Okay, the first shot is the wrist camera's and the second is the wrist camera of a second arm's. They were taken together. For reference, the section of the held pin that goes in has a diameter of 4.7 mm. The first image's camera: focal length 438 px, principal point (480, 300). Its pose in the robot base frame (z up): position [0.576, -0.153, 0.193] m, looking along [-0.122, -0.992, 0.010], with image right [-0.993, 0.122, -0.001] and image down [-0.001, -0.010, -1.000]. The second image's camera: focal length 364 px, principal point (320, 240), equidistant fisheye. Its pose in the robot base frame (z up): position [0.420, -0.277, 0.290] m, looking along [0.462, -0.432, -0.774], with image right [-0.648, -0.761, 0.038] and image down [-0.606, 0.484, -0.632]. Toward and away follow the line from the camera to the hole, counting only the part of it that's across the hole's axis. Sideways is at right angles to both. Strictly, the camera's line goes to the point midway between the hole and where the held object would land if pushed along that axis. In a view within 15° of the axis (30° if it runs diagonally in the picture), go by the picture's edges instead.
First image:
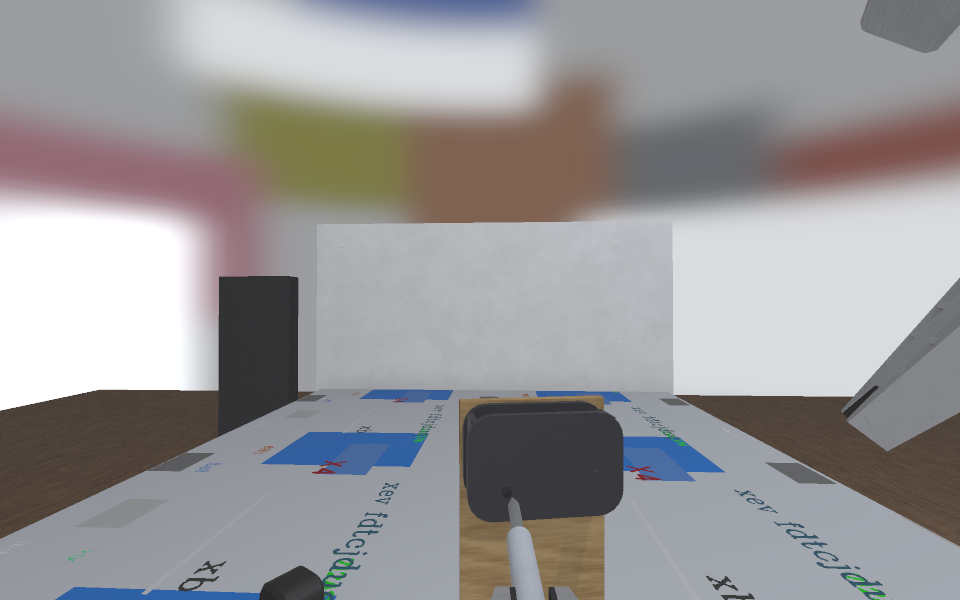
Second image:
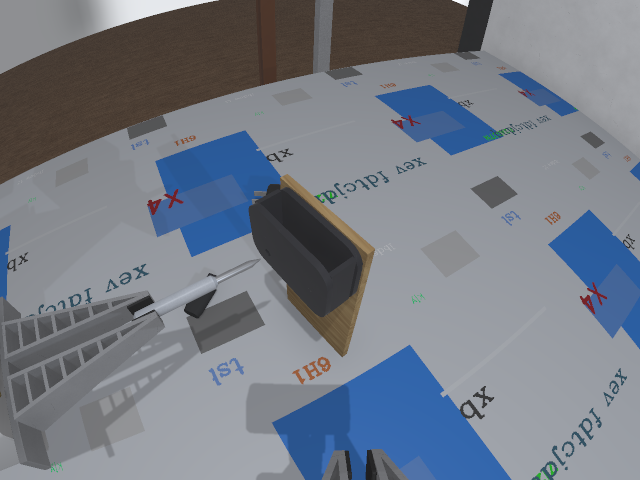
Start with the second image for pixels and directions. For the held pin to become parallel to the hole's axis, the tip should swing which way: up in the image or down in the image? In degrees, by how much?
6° up
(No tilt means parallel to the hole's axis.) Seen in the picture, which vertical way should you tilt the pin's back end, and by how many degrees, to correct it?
Down, 6°
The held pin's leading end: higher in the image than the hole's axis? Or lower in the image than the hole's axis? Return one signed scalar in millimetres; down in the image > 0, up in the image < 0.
0.9
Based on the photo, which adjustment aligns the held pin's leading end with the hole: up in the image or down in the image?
up
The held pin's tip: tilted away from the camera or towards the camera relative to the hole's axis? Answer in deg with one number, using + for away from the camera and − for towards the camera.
-4
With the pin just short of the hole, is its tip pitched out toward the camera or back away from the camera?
Out toward the camera
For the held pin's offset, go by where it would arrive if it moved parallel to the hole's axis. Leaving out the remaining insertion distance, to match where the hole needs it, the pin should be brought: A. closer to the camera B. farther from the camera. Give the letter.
B
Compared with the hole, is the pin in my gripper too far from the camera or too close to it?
It's too close to the camera.
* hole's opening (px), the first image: (506, 492)
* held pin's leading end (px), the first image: (512, 498)
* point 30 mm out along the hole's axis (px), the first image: (521, 526)
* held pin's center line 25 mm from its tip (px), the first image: (517, 528)
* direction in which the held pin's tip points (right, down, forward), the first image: [0.00, 0.00, 1.00]
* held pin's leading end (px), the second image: (260, 259)
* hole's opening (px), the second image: (267, 252)
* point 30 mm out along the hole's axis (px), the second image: (227, 277)
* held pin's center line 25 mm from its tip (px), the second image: (224, 276)
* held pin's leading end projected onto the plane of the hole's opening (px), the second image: (269, 253)
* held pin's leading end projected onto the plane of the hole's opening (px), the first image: (509, 491)
